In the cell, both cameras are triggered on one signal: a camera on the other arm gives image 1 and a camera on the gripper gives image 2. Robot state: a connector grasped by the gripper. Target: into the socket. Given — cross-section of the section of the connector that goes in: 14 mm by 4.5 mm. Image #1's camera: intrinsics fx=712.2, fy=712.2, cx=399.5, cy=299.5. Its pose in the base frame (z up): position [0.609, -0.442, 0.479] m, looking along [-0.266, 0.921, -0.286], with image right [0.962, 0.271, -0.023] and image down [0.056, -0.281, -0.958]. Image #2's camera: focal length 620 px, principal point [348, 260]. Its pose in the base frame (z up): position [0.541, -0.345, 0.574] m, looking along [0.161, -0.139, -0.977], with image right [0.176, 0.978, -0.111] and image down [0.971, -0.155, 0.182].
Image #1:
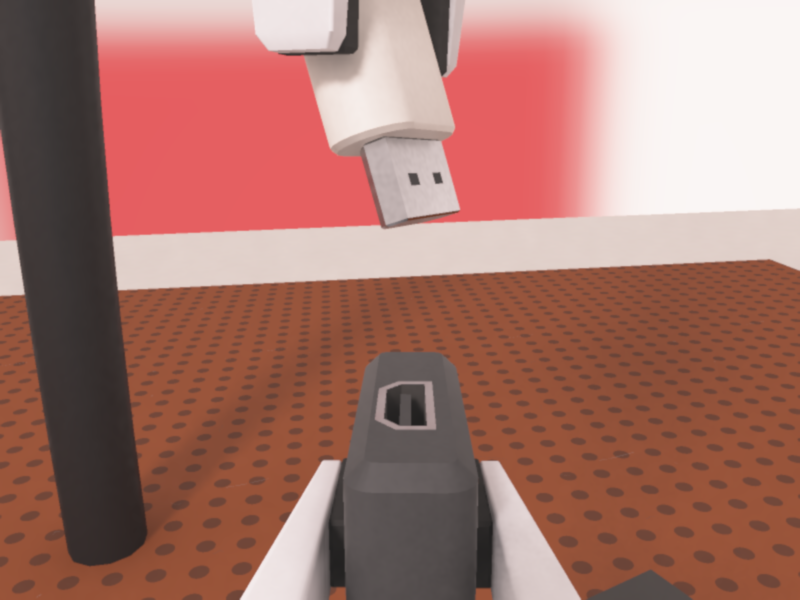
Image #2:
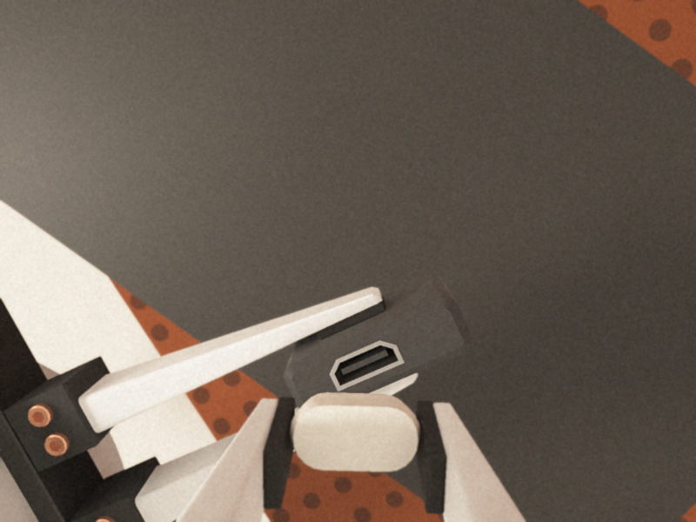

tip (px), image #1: [419, 221]
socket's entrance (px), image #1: [405, 403]
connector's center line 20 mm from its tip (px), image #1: [370, 48]
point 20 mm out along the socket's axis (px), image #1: [405, 242]
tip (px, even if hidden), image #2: [354, 416]
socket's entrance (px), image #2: [364, 363]
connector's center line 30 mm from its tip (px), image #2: [355, 437]
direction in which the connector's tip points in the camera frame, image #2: [0.00, 0.15, 0.99]
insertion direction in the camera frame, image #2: [0.04, -0.17, 0.99]
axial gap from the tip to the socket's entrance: 22.7 mm
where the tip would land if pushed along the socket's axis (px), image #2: [356, 374]
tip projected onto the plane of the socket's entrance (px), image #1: [418, 411]

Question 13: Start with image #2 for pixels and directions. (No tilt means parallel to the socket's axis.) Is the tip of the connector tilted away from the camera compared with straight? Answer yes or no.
yes

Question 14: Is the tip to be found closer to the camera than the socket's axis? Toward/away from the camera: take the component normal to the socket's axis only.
no

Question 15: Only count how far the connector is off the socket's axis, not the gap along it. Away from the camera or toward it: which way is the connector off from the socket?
away

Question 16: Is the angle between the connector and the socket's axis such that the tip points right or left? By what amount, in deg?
left, 1.0°

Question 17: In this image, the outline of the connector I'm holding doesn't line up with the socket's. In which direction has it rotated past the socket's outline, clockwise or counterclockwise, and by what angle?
Clockwise, 26.1°.

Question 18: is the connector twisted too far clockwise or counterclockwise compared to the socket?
clockwise

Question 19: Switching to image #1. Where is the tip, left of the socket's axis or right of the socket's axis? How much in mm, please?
right, 1.6 mm
